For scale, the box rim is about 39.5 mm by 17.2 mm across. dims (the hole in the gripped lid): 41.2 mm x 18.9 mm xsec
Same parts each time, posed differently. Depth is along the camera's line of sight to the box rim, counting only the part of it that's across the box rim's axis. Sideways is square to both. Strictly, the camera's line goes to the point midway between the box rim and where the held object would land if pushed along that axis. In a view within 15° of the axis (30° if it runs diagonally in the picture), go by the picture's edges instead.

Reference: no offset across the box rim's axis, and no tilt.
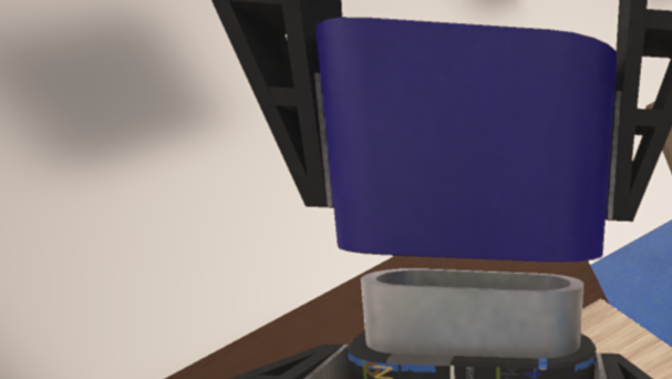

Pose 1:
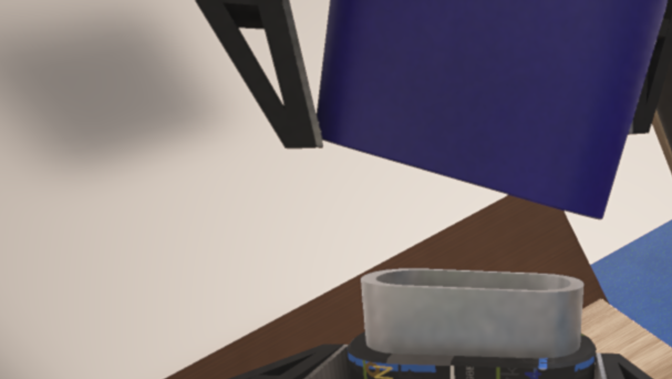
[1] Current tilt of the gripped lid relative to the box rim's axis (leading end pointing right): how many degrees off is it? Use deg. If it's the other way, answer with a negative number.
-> -13

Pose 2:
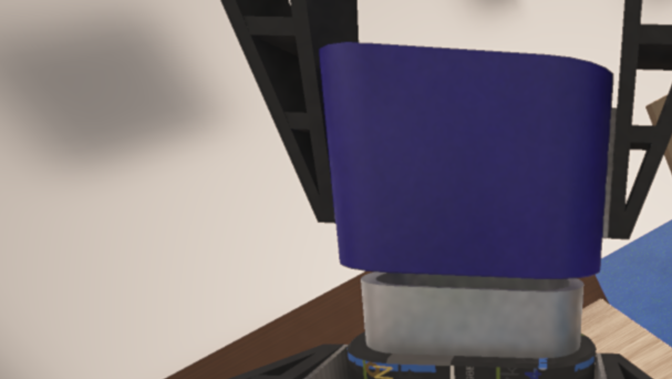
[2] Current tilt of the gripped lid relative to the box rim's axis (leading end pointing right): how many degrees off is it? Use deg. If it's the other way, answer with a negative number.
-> 0
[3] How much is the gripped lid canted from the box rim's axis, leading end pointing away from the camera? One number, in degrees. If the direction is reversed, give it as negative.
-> 0

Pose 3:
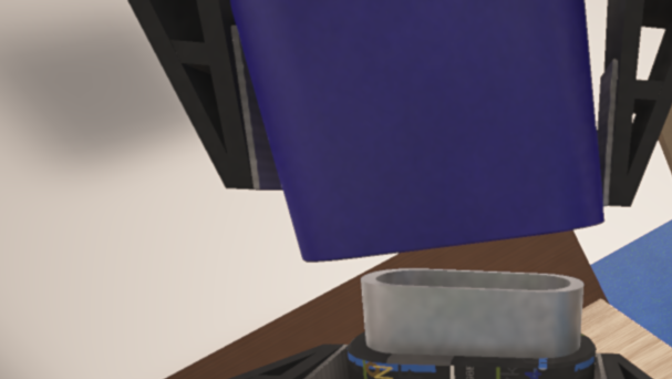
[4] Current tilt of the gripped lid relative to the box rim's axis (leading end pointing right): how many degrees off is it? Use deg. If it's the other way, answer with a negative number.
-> 9
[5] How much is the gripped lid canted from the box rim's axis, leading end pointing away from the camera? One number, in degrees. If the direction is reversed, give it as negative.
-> -2

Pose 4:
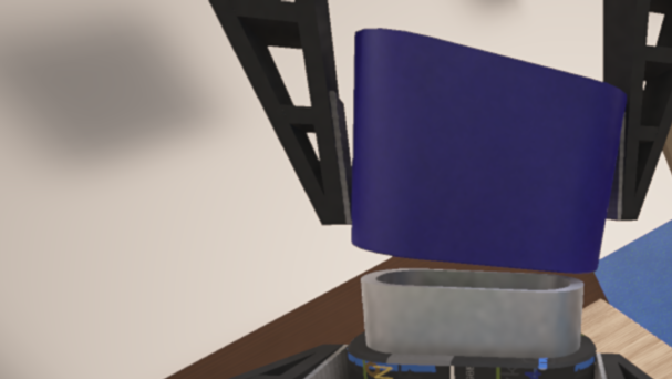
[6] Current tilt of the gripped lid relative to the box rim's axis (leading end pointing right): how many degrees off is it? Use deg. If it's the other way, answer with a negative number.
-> -6

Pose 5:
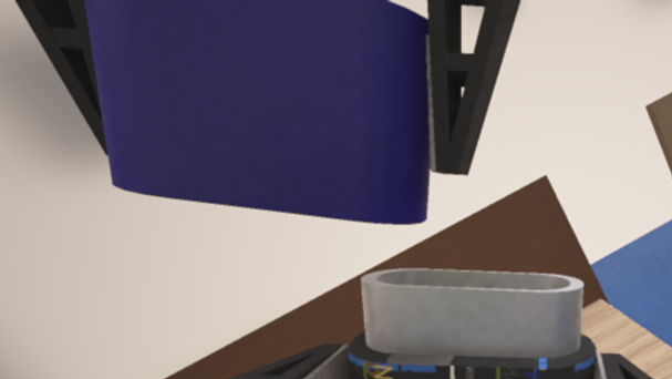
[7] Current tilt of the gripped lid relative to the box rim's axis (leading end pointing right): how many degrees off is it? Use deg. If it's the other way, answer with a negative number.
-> -5
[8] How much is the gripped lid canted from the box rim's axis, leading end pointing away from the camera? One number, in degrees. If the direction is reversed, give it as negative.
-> 5
